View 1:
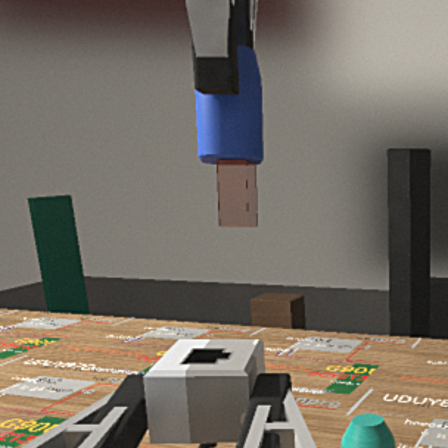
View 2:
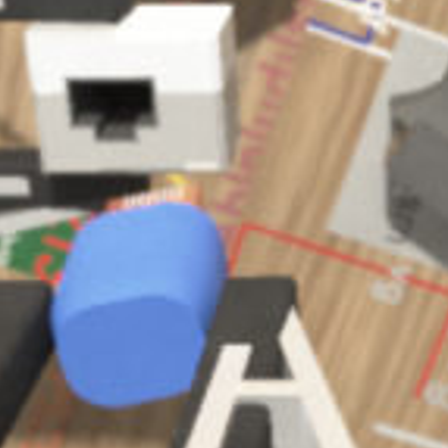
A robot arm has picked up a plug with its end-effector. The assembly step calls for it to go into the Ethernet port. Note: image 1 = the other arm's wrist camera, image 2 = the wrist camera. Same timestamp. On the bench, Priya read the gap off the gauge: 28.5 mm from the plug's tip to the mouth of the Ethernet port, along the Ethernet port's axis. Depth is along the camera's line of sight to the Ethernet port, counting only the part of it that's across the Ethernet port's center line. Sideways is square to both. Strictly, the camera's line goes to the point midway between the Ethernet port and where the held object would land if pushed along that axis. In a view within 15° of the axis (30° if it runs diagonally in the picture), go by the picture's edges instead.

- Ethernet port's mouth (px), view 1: (204, 356)
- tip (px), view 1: (234, 227)
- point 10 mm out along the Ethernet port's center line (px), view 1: (201, 314)
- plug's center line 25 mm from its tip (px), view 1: (230, 116)
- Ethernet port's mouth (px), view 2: (112, 102)
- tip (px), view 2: (160, 214)
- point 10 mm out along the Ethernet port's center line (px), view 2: (97, 123)
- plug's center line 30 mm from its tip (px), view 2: (140, 315)
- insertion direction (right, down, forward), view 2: [-0.06, -0.39, 0.92]
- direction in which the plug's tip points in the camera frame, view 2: [-0.16, -0.39, 0.91]
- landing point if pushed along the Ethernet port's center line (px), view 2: (195, 143)
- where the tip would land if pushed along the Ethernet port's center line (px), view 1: (240, 342)

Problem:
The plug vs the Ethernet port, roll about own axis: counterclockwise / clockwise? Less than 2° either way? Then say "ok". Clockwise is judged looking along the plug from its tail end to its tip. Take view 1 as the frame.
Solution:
counterclockwise

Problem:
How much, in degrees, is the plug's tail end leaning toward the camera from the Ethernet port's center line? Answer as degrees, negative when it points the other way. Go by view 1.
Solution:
-6

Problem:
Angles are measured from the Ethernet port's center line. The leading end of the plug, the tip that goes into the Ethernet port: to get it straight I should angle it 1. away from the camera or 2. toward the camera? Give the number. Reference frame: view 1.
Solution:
1

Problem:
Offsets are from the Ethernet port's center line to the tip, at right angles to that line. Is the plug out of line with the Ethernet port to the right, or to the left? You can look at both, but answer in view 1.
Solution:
right

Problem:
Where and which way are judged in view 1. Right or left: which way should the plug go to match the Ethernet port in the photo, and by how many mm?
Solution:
Left, 8.7 mm

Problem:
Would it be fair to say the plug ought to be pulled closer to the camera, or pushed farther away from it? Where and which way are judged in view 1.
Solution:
pulled
